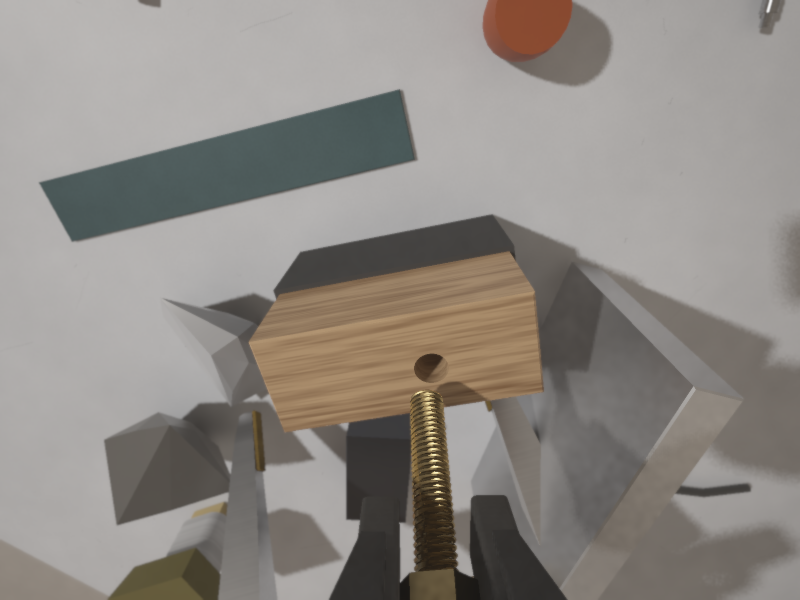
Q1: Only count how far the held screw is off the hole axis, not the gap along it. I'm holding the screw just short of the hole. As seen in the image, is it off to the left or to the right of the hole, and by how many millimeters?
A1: To the left, 2 mm
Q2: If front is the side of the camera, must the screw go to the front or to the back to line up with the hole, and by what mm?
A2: To the front, 5 mm.
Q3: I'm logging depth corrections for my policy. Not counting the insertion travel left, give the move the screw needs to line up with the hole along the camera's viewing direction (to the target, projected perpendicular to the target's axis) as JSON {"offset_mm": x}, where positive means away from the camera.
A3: {"offset_mm": -5}
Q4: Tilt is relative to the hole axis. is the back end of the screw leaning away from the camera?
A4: yes
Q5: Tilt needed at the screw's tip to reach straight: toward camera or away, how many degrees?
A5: Away, 16°
